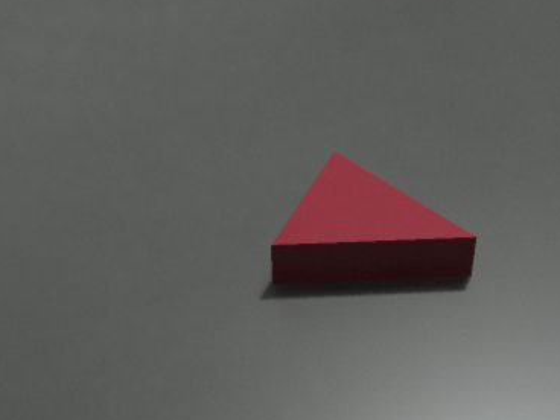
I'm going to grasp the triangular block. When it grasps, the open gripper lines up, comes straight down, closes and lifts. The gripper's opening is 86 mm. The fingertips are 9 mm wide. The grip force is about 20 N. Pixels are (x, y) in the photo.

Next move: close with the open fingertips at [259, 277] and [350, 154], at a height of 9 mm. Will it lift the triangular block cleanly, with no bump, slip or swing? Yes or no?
Yes
